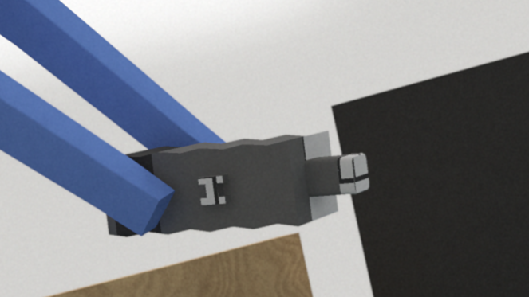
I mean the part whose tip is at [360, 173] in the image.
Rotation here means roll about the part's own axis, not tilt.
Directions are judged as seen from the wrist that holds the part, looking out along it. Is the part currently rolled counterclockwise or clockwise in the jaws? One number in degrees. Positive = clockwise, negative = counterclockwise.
-11.3
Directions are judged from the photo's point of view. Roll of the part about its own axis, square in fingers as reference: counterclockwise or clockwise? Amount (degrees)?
Clockwise, 11.3°
